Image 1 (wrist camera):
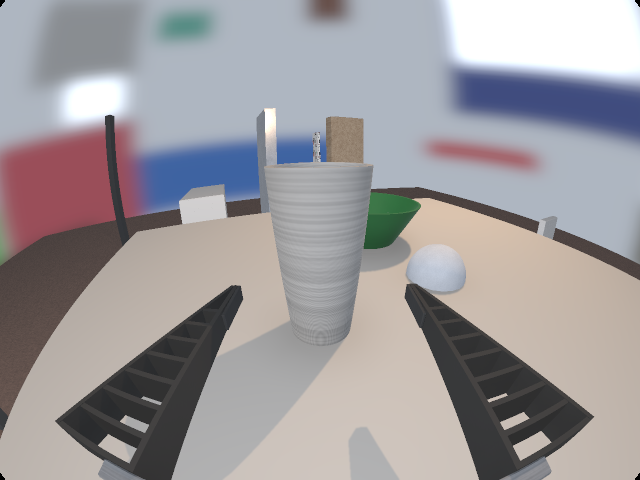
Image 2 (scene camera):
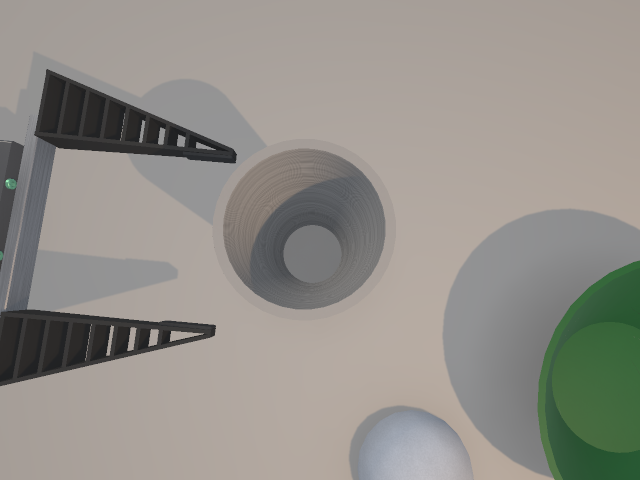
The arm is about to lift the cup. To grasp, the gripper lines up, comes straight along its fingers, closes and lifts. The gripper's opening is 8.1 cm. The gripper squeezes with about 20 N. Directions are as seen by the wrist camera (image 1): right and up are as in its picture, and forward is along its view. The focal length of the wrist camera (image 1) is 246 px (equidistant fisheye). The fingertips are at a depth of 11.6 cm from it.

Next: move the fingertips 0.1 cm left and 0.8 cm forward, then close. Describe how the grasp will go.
The fingers miss it, and close on air.

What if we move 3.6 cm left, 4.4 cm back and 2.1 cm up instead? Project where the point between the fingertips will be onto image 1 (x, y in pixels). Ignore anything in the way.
(210, 255)

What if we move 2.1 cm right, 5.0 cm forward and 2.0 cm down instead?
(353, 306)

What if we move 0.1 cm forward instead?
(324, 292)
